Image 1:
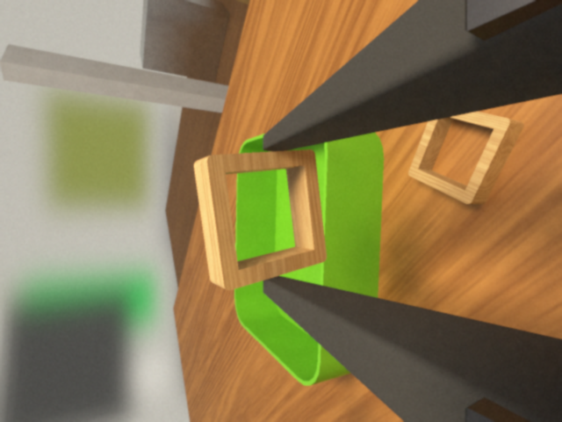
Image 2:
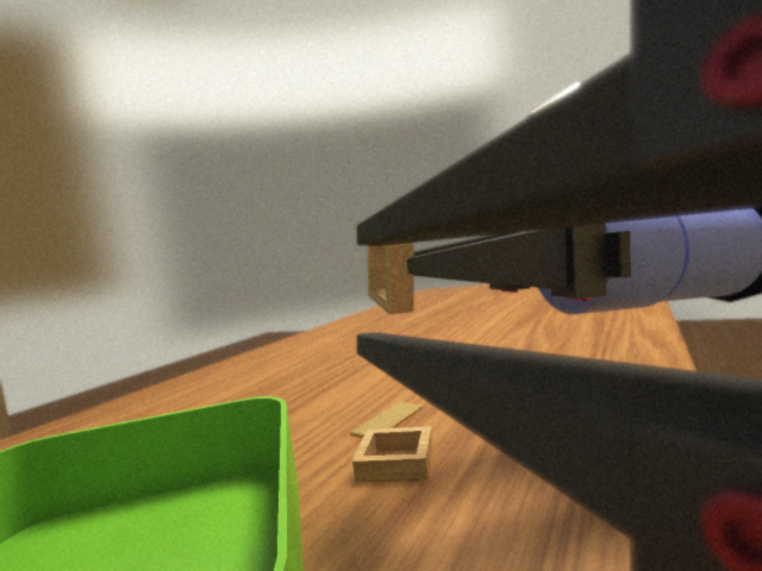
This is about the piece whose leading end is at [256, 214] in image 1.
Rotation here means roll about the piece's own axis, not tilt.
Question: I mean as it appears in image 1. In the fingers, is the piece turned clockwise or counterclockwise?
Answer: counterclockwise
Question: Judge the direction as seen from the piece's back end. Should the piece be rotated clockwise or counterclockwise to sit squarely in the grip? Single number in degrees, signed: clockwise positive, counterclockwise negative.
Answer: 8
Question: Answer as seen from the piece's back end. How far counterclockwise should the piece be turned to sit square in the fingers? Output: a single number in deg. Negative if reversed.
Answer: -8
